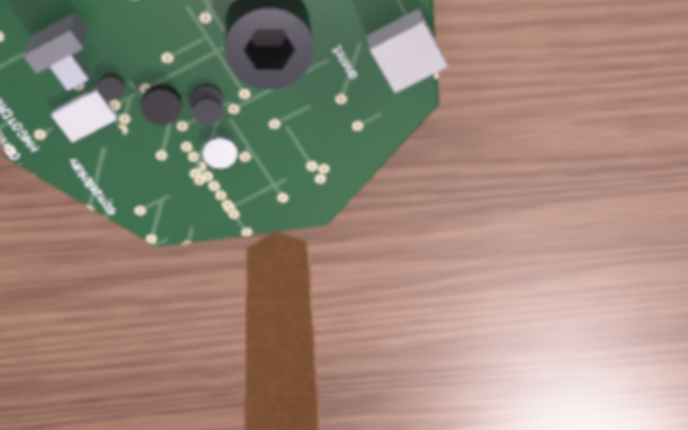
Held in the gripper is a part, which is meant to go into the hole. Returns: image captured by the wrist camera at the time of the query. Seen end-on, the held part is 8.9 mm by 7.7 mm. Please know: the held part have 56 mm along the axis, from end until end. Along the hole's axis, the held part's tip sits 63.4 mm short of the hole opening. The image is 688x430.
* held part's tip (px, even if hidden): x=278, y=256
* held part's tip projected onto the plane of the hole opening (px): x=266, y=52
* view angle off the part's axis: 37°
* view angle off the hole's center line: 24°

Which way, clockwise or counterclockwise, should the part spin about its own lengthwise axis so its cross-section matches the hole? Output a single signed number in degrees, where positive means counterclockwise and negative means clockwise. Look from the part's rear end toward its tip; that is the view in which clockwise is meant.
23

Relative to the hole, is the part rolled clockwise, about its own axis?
yes
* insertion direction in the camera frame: [-0.11, -0.46, 0.88]
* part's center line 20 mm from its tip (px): x=281, y=362

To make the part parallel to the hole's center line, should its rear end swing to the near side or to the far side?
near side

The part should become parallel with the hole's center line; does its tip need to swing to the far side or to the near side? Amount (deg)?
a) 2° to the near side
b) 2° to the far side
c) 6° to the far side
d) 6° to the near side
b

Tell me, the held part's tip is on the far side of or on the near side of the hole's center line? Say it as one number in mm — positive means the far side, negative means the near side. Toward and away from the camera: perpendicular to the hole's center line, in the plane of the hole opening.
0.4

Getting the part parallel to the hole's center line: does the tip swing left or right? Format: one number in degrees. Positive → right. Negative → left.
-1
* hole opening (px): x=269, y=49
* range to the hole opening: 20.8 cm
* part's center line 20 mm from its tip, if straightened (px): x=284, y=356
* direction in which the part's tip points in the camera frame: [-0.09, -0.50, 0.86]
